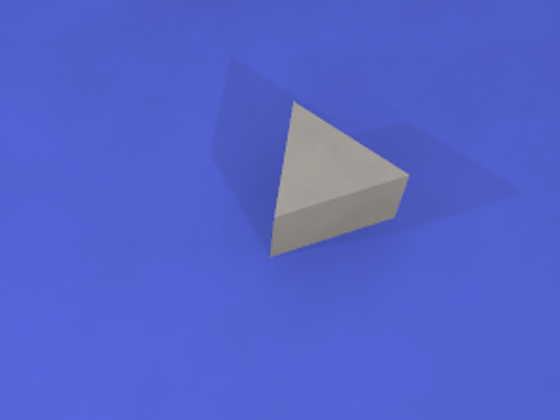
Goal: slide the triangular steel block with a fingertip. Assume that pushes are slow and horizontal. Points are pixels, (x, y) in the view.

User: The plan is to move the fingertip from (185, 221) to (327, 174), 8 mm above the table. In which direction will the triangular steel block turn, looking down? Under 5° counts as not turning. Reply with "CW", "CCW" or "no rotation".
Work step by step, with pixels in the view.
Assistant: In the view, it goes mostly right.
The center of mass is at (321, 185). Projected to the push's height, it's at (319, 193).
The push's line passes above the center of mass.
Pushing right, above the center of mass, turns it clockwise.
Answer: CW
